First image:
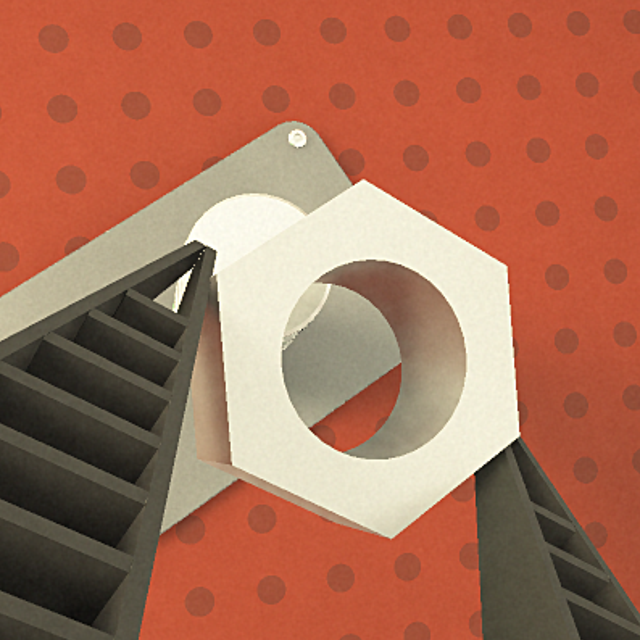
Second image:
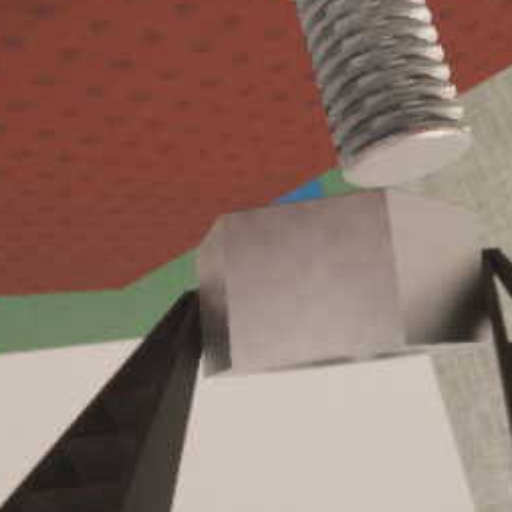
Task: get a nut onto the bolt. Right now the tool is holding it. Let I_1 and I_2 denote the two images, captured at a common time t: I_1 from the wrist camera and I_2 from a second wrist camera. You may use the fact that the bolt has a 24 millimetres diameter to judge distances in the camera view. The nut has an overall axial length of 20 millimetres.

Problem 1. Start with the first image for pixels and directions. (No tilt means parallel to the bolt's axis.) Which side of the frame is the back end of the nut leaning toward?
Right

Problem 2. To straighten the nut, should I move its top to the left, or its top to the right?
Top to the left

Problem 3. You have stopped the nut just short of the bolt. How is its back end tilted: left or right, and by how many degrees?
Right, 8°

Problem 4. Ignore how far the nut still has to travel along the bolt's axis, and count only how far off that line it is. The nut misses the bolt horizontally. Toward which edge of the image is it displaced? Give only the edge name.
right

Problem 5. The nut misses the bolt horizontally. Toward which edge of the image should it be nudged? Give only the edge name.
left

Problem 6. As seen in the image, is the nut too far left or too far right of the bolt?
Too far right

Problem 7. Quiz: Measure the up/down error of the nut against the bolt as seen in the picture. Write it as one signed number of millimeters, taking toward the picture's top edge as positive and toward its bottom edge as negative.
-16.9 mm

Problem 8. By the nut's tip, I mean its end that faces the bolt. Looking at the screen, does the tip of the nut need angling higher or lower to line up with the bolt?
Lower

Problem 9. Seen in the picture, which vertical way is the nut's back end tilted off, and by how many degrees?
Down, 3°

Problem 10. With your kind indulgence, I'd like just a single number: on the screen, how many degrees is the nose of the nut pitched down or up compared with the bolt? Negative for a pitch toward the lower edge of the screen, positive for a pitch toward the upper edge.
+3°
